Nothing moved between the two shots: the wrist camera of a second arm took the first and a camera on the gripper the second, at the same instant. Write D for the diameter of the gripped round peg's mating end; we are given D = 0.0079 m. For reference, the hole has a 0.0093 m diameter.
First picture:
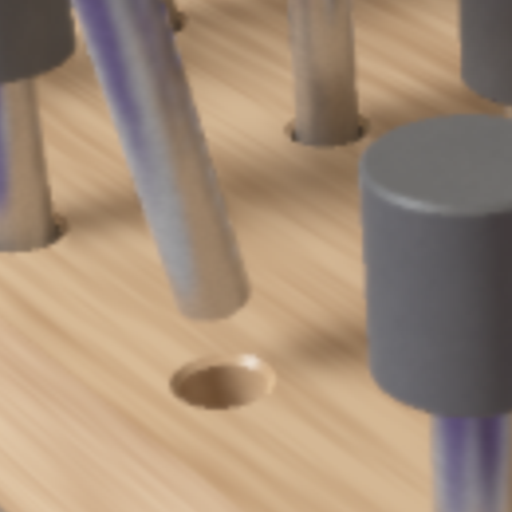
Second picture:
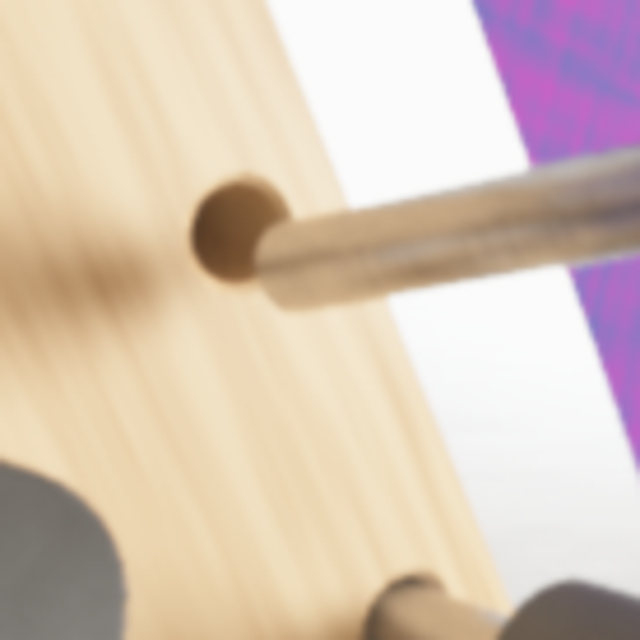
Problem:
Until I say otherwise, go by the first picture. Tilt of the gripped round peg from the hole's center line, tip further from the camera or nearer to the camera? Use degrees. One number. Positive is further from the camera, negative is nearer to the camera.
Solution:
+11
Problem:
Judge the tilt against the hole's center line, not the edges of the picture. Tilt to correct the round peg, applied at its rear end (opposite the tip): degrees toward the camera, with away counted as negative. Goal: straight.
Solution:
-11°
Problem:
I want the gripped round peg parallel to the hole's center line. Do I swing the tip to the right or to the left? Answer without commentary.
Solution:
left
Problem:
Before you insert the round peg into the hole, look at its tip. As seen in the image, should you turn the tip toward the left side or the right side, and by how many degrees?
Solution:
The left side, 10 degrees
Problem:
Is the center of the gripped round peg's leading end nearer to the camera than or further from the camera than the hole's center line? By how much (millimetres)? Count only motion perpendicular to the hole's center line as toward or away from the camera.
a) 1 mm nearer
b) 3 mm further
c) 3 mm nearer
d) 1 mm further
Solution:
b
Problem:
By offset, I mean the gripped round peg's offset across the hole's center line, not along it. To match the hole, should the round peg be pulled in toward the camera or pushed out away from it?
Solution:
Pulled in
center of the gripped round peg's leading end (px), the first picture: [215, 302]
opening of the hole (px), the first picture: [223, 381]
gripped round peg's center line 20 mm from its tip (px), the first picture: [166, 149]
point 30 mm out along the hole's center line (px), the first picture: [198, 115]
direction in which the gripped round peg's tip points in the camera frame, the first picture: [0.12, 0.69, 0.72]
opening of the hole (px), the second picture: [241, 233]
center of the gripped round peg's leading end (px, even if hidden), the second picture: [285, 269]
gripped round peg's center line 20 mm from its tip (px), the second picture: [458, 234]
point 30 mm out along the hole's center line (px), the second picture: [444, 247]
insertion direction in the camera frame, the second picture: [-0.70, 0.00, 0.71]
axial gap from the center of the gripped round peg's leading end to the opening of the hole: 8 mm
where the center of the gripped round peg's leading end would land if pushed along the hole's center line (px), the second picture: [238, 264]
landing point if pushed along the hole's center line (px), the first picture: [221, 367]
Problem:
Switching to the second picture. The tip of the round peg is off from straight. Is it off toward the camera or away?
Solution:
toward
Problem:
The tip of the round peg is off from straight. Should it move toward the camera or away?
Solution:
away
